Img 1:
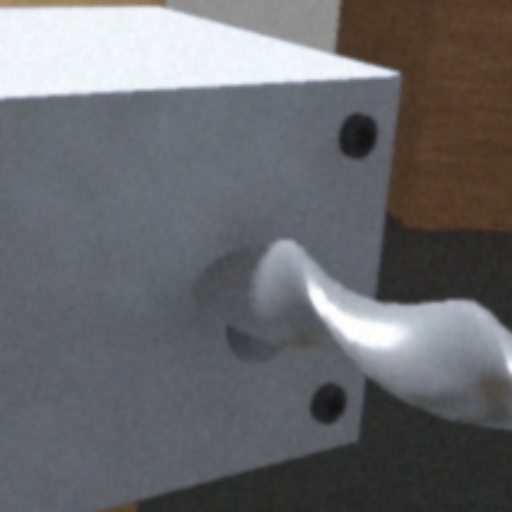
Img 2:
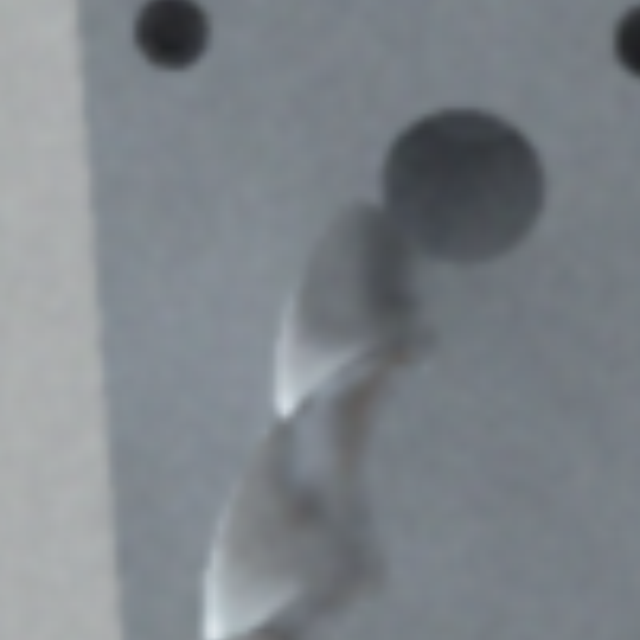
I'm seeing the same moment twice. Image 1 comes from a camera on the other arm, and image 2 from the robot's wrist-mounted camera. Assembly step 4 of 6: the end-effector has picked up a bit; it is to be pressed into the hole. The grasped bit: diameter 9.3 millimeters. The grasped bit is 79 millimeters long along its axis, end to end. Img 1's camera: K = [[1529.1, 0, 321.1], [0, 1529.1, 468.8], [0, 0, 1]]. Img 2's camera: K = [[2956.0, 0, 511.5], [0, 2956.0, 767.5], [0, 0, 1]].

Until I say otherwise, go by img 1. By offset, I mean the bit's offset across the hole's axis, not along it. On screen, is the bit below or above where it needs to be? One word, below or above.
above
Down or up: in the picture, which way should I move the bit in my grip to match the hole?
down
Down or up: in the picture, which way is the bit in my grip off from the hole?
up
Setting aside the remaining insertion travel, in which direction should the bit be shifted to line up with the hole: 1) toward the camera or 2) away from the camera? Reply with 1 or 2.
2
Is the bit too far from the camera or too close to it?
Too close to the camera, by 6.7 mm.
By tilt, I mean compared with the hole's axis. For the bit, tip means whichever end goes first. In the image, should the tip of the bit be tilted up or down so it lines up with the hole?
up
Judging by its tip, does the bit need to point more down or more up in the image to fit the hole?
up
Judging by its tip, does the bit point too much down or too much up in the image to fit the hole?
down
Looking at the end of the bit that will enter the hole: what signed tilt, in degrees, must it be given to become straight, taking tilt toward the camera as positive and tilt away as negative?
5.8°
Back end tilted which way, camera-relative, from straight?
Toward the camera.
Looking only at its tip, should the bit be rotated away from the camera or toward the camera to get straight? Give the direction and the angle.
Toward the camera, 5.8°
